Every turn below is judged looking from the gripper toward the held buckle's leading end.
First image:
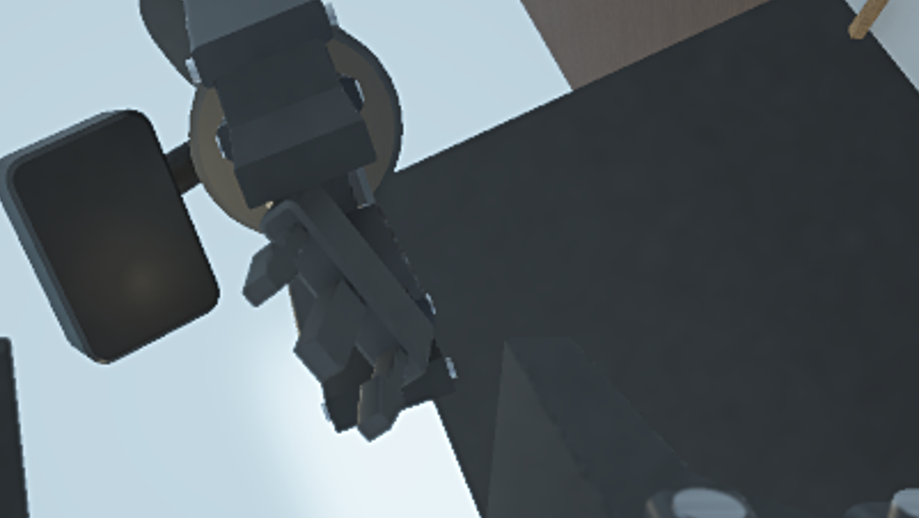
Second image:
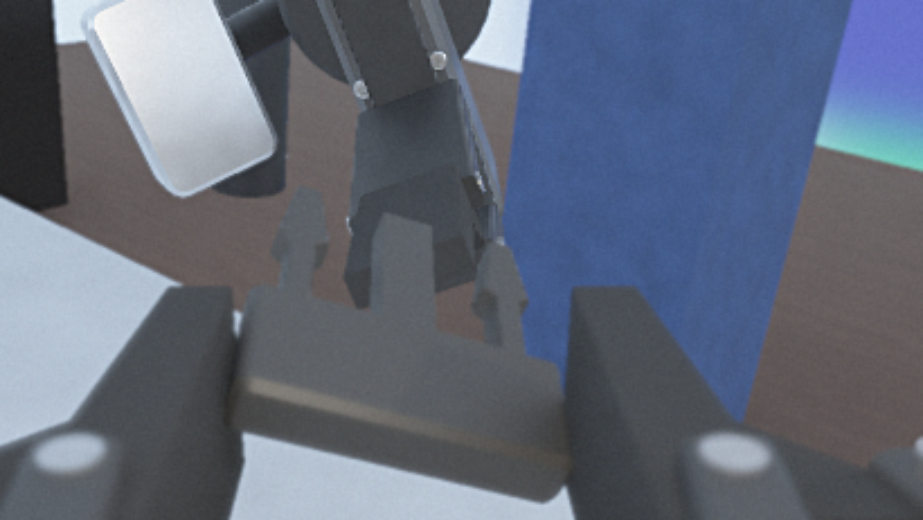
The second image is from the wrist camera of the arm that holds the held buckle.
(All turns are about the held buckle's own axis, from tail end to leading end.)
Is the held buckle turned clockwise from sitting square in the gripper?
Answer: yes
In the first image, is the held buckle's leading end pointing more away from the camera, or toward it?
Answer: toward
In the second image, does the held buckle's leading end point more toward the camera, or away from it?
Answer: away
